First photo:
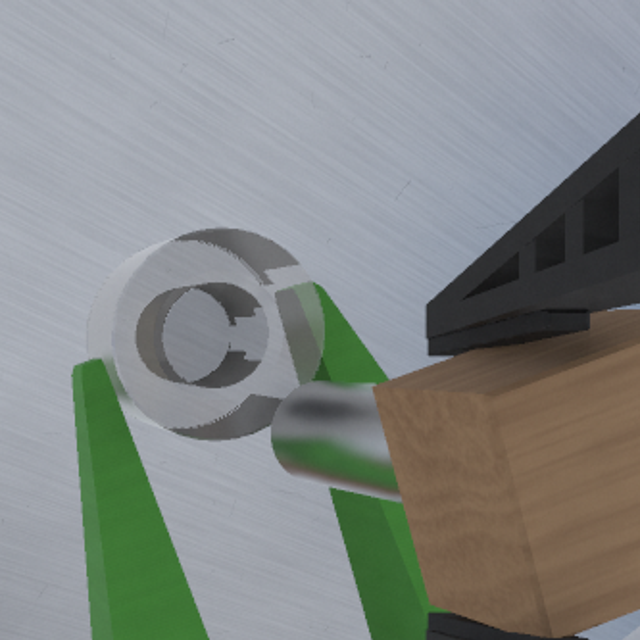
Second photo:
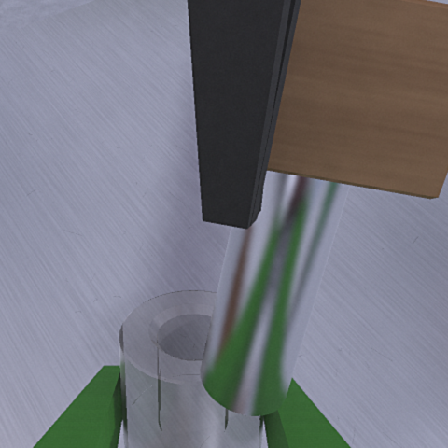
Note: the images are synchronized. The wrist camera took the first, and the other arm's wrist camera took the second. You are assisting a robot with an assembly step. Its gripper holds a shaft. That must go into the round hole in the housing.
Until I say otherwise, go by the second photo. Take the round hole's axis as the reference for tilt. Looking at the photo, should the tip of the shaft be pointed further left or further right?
It should be pointed further right.
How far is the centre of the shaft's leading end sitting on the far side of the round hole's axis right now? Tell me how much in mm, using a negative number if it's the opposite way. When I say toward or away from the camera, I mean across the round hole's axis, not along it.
-16.9
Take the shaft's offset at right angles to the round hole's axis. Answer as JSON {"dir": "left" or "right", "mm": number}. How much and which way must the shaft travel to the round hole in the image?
{"dir": "left", "mm": 9.1}
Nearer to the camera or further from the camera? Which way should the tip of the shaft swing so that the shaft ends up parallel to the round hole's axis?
nearer
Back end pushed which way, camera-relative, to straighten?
Away from the camera.
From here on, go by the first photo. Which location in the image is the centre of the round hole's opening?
[218, 335]
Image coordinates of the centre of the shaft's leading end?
[316, 431]
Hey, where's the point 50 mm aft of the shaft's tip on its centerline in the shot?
[562, 466]
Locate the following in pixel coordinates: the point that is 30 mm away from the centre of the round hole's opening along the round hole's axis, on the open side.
[283, 335]
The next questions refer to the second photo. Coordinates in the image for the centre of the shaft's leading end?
[242, 381]
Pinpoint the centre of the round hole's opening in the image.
[193, 328]
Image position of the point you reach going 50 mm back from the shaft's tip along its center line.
[320, 80]
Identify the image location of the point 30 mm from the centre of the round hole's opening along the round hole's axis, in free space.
[195, 189]
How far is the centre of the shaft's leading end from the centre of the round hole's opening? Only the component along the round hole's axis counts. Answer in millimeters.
2.4 mm
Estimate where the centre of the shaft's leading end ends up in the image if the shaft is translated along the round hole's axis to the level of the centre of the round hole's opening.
[241, 393]
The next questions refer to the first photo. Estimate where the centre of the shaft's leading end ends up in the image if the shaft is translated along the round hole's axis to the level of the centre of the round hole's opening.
[311, 430]
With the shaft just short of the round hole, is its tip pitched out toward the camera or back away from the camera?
Out toward the camera
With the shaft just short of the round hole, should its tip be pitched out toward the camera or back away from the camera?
Back away from the camera
